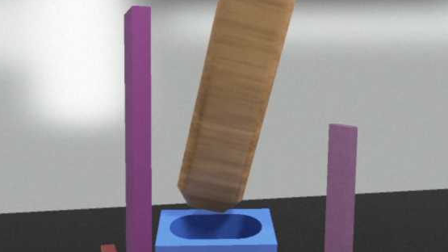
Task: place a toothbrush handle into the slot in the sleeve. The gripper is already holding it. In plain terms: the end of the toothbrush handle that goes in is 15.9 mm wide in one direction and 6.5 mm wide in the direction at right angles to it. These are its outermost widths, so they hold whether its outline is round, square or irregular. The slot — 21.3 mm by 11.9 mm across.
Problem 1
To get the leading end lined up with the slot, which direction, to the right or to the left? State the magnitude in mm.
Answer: 2.2 mm right

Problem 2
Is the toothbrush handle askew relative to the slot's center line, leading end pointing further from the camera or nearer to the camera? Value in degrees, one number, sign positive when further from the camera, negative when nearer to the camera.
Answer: 0

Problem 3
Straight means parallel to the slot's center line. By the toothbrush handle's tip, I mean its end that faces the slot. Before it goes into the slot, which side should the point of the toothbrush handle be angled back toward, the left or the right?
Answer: It should be angled back toward the right.

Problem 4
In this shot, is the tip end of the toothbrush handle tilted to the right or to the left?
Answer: It's tilted to the left.

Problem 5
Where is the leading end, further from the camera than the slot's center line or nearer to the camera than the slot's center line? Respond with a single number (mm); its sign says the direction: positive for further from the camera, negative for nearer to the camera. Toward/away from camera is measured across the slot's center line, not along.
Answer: 6.2
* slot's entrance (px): (216, 226)
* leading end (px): (206, 206)
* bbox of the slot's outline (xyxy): [169, 214, 262, 239]
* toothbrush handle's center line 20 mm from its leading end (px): (225, 129)
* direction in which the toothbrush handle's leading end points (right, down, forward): [-0.24, 0.92, 0.32]
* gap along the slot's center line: 1.9 mm
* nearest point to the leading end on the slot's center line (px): (216, 218)
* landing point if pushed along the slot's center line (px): (206, 213)
